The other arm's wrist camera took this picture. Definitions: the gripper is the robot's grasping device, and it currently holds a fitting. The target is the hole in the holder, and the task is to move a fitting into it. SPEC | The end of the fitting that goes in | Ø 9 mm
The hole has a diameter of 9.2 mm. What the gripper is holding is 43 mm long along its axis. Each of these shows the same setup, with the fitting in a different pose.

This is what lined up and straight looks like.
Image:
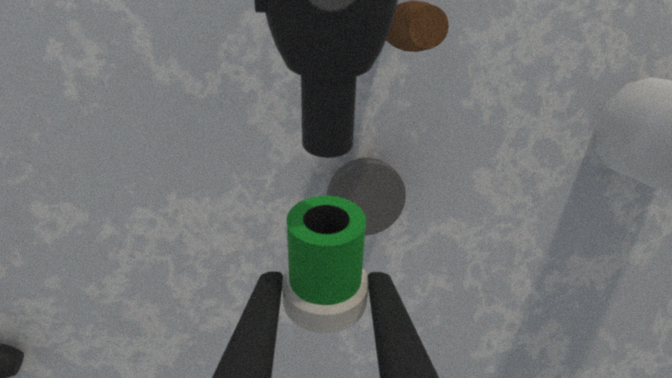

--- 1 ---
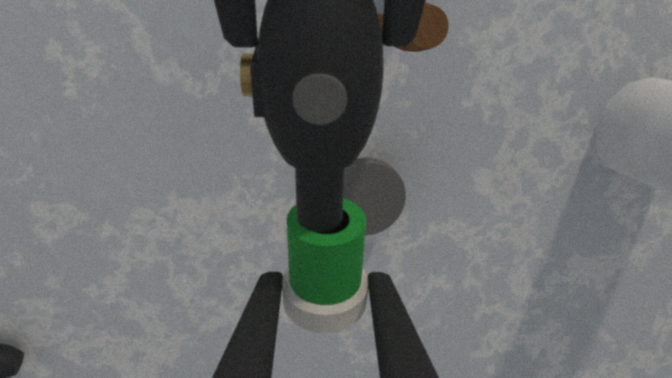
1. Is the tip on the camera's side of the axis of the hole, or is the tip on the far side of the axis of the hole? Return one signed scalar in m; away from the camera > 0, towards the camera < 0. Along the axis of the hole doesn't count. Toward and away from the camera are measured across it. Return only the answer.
0.0002
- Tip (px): (319, 217)
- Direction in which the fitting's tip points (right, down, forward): [-0.02, 0.82, 0.58]

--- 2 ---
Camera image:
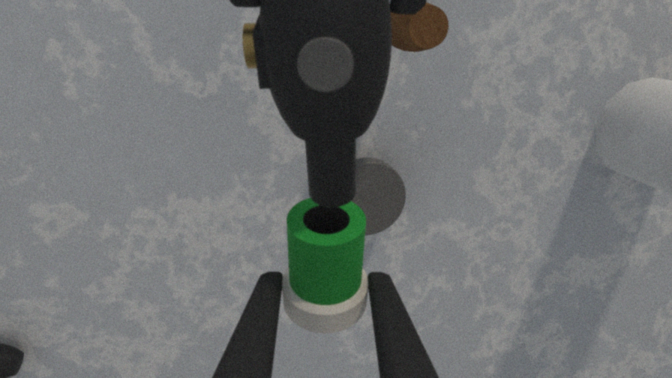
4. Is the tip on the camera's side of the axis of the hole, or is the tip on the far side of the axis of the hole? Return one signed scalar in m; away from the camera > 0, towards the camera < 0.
0.0009
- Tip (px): (332, 193)
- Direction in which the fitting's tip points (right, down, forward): [0.03, 0.81, 0.59]

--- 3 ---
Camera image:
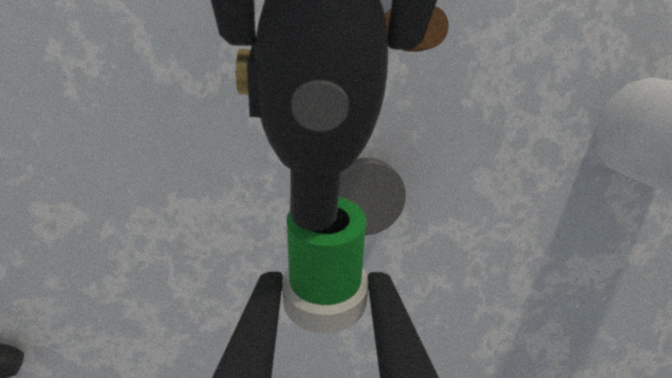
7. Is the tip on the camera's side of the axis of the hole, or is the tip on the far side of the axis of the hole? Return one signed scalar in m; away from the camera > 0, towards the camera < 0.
-0.0010
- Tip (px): (313, 214)
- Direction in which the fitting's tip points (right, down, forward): [-0.07, 0.76, 0.64]

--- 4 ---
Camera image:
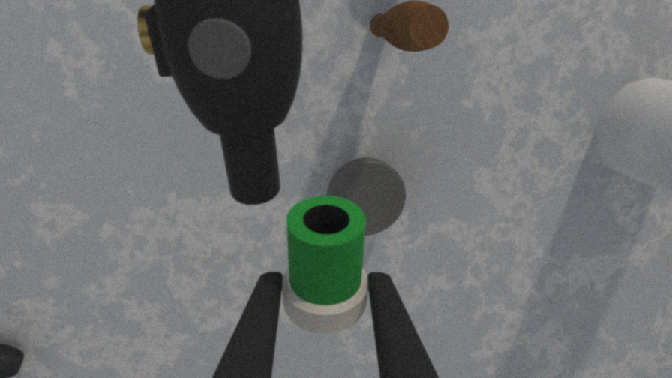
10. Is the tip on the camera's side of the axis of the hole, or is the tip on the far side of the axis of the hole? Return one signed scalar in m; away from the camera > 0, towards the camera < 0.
-0.0020
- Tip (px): (255, 190)
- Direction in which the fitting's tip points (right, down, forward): [0.02, 0.81, 0.59]

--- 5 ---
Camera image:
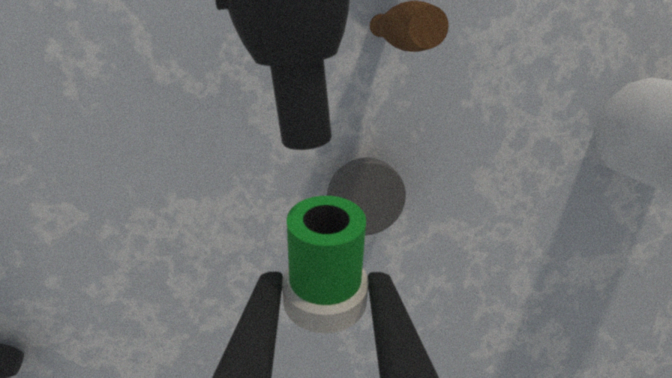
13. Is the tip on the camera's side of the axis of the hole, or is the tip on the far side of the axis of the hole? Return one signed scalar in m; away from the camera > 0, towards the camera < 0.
0.0018
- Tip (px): (307, 140)
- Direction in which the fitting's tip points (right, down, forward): [0.09, 0.89, 0.45]

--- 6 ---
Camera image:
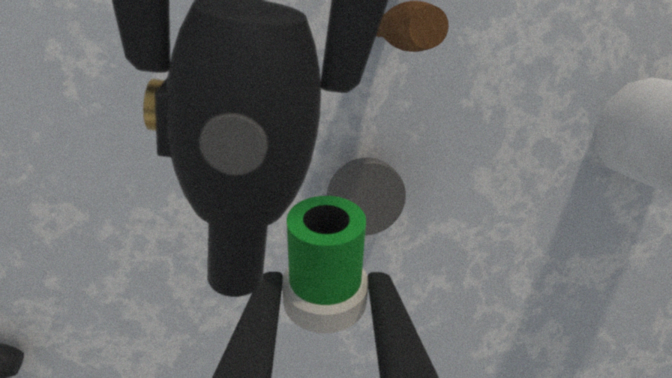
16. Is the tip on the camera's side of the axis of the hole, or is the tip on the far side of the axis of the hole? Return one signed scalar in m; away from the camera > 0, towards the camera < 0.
-0.0153
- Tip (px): (235, 278)
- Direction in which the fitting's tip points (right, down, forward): [-0.15, 0.85, 0.51]

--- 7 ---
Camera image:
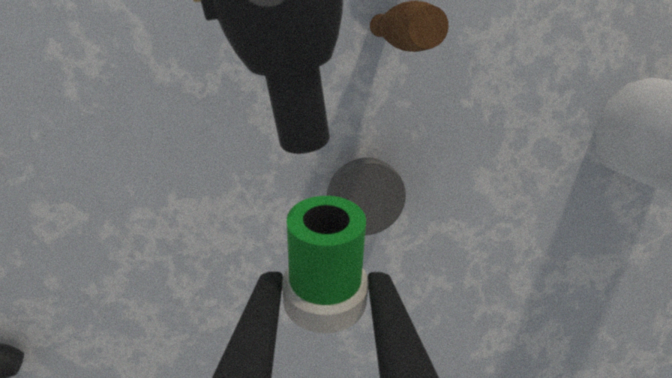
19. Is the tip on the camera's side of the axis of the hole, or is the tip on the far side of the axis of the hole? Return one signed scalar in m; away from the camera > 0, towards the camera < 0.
0.0014
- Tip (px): (305, 141)
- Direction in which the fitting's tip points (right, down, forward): [0.13, 0.82, 0.55]
